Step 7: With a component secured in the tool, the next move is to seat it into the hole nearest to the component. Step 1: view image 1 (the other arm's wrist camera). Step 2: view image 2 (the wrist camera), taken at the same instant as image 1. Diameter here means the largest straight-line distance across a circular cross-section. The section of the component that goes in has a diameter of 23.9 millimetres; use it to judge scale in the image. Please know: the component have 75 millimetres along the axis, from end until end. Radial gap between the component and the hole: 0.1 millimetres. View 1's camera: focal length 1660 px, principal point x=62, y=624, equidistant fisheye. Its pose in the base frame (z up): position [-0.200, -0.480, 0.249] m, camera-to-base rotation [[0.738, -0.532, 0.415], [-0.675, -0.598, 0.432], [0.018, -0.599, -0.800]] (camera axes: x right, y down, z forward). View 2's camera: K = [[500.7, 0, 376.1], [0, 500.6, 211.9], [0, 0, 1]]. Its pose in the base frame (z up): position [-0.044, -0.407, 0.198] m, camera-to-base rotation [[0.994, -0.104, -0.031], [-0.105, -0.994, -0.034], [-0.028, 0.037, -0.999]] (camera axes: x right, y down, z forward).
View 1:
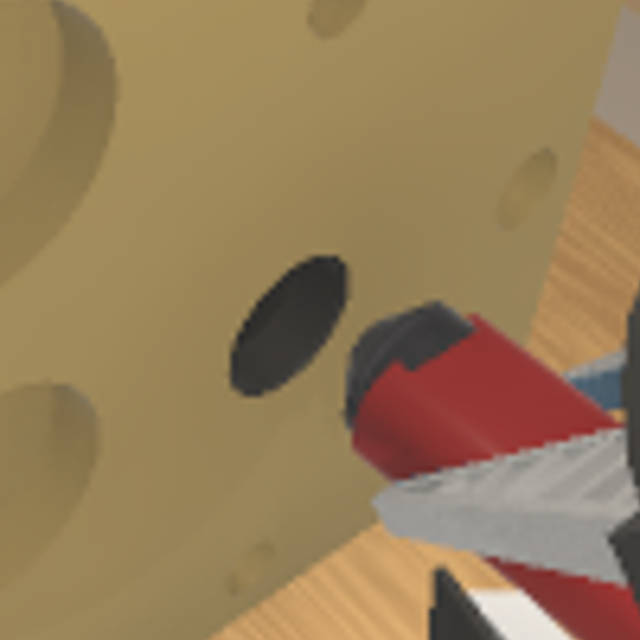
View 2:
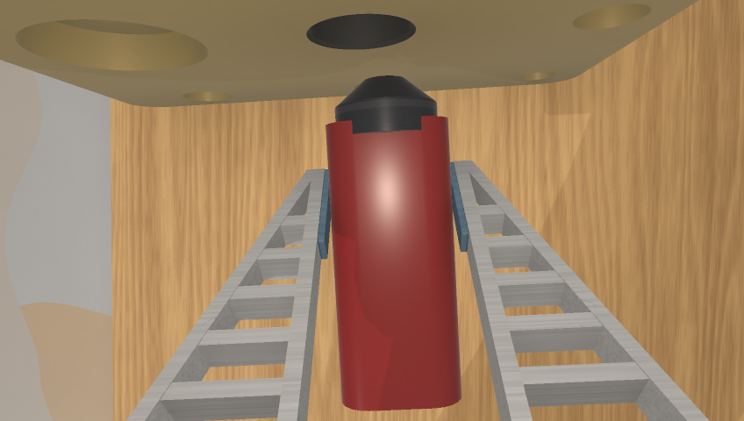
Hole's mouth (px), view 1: x=290, y=326
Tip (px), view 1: x=370, y=346
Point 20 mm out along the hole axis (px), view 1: x=385, y=401
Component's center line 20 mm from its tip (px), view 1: x=468, y=423
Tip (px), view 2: x=384, y=80
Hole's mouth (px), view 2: x=361, y=33
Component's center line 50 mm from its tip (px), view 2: x=395, y=291
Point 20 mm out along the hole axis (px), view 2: x=366, y=117
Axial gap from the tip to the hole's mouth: 11.9 mm
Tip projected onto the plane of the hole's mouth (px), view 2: x=381, y=29
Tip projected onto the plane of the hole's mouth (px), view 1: x=314, y=303
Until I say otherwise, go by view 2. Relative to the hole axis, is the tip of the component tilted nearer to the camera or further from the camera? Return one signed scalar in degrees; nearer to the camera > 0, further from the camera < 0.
+0.3
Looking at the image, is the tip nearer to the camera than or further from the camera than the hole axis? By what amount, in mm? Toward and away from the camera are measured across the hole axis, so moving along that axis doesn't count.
Nearer, 2.3 mm
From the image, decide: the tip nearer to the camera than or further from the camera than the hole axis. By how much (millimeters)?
Nearer, 2.3 mm
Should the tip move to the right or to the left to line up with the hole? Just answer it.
Left
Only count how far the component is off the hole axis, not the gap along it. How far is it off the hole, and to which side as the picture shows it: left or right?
4.8 mm to the right
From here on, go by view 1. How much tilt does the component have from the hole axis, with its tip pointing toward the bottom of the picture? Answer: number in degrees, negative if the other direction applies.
-0.2
